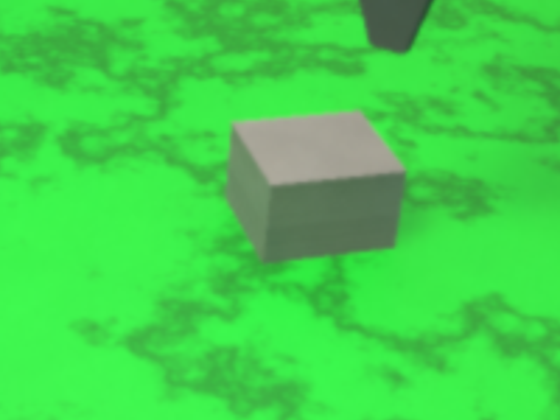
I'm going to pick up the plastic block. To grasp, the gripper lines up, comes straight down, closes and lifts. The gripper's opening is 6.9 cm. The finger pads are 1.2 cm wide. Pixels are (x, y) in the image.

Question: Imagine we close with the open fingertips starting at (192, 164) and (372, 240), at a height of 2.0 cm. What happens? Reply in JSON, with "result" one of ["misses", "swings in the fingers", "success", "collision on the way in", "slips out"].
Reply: {"result": "slips out"}
